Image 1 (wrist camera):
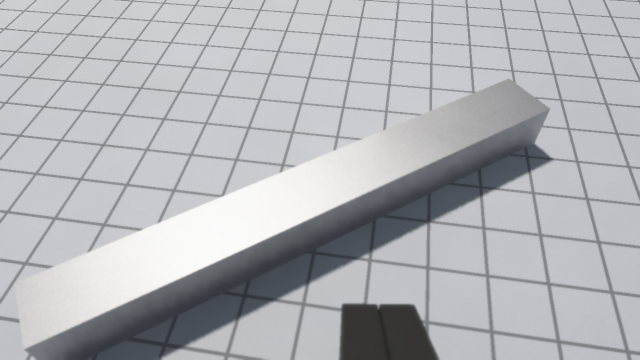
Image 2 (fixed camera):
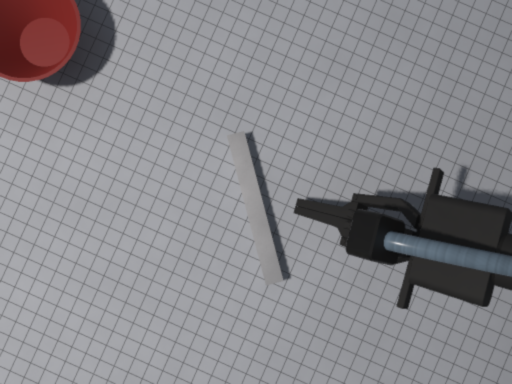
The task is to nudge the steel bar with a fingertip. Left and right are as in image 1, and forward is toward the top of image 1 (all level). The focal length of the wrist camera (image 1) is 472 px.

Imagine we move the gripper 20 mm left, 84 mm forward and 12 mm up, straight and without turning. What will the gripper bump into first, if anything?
The steel bar
